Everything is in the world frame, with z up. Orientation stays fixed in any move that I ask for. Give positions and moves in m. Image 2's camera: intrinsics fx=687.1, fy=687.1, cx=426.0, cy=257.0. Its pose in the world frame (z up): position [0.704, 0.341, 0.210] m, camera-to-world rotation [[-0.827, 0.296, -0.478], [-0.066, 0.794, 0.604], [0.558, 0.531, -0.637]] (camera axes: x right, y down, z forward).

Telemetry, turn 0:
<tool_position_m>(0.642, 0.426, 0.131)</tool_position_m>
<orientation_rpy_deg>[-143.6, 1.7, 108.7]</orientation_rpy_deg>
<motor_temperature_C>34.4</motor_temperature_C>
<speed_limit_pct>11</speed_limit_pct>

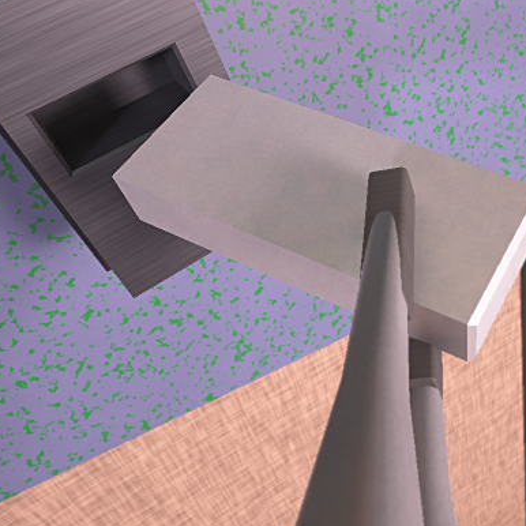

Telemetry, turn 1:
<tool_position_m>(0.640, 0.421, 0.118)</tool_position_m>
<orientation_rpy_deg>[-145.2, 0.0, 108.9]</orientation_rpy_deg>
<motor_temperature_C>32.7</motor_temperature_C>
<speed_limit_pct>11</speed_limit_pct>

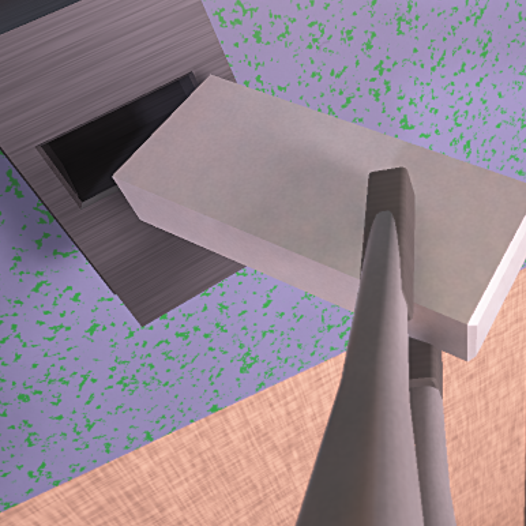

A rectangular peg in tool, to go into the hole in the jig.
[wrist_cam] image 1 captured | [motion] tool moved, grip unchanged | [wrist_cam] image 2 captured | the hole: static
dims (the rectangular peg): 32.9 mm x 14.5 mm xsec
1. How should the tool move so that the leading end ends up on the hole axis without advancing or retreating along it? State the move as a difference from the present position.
(0.005, 0.003, 0.000)
